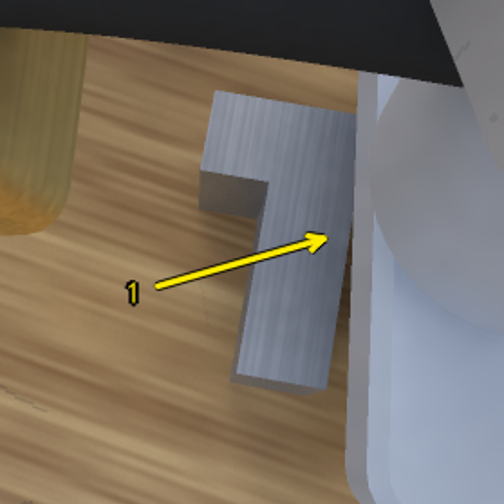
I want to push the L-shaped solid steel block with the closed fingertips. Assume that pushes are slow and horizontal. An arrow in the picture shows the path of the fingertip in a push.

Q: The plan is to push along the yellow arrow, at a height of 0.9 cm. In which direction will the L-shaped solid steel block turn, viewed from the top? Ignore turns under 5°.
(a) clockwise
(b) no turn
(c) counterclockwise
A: c
